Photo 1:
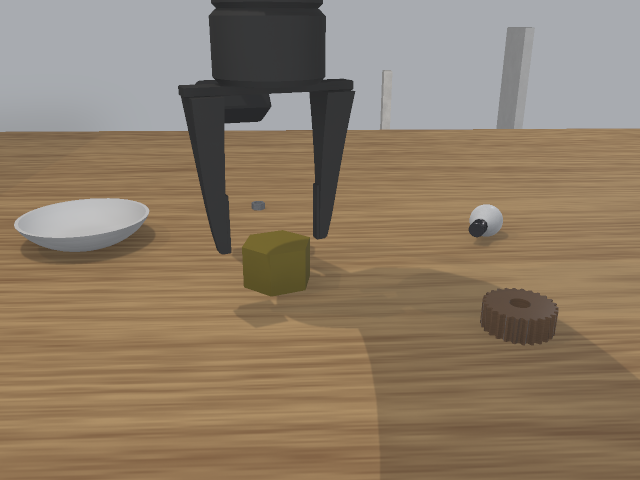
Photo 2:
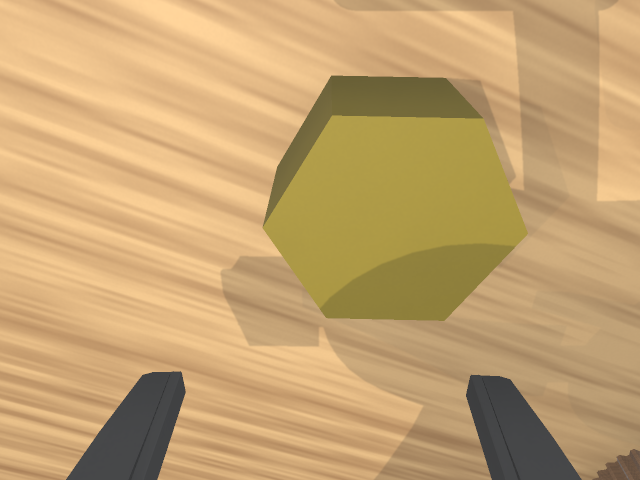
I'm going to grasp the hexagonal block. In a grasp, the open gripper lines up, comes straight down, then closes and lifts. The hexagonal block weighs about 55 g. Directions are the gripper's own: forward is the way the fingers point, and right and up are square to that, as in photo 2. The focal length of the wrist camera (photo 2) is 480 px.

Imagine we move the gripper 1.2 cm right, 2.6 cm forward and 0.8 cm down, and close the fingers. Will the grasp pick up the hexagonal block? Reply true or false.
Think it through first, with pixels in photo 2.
Open fingertips: (256, 331) and (483, 333)
Their height above the table: 1.8 cm
Way in: clear.
Between the pads: nothing. They close 1.3 cm to the side of it.
Answer: false
